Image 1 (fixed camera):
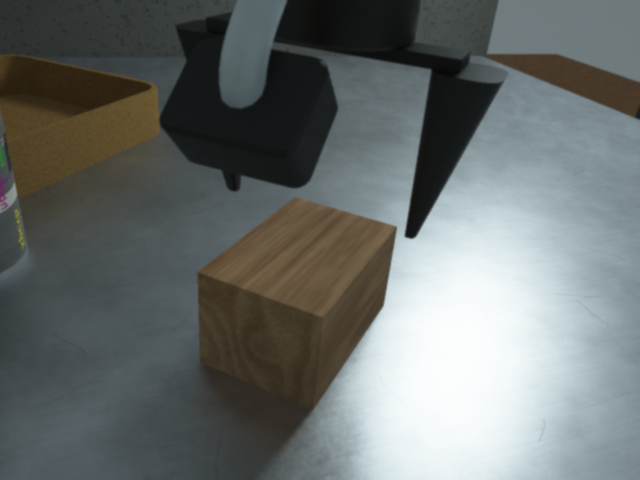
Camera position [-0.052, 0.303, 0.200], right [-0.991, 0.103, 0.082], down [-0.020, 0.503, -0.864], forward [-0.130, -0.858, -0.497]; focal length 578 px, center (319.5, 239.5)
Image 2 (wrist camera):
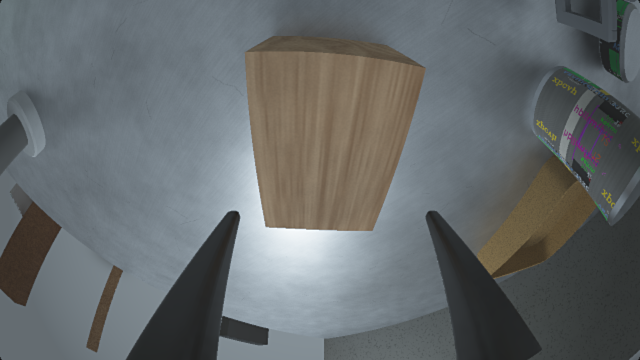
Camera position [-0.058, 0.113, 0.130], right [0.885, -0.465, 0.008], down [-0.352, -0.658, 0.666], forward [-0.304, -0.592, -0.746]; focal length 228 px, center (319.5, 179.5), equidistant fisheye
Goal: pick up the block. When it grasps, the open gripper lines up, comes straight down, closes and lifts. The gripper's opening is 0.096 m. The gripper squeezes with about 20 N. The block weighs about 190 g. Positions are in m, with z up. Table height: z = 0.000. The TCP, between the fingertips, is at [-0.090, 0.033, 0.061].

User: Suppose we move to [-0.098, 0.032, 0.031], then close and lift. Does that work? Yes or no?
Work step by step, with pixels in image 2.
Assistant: Open fingertips: [243, 180] and [399, 181]
Their height above the table: 0.031 m
Way in: clear.
The fingers overlap it by 0.023 m from their tips.
Width at the pads: 0.062 m
Once gripped, the pads press on it head-on.
Weight: about 190 g
Center of mass: [325, 134], 0.030 m horizontally from the middle of where it's gripped
The pads can hold that.
Answer: Yes

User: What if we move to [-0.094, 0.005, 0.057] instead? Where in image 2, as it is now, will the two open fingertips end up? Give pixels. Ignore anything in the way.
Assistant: [269, 239] and [425, 236]

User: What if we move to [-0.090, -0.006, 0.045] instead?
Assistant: [285, 229] and [425, 226]
